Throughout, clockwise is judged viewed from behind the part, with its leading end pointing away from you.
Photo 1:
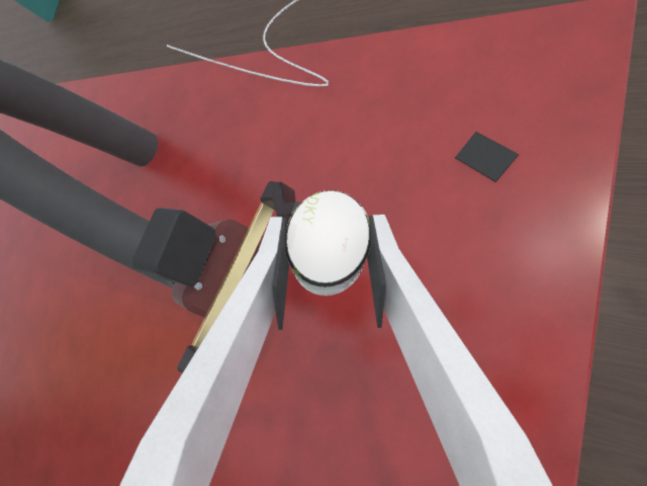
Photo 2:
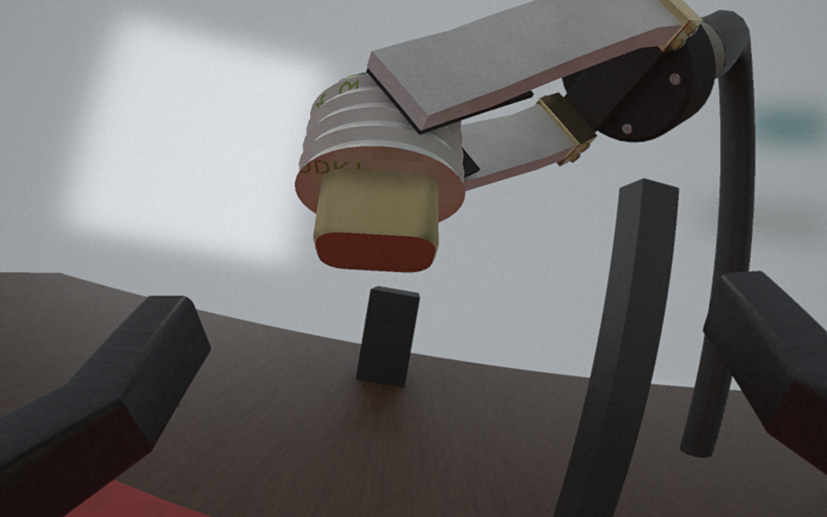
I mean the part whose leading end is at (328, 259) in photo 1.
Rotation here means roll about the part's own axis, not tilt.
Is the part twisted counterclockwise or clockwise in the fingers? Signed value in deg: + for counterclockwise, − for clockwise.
-13

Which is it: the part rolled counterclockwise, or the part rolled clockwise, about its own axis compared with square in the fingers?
clockwise
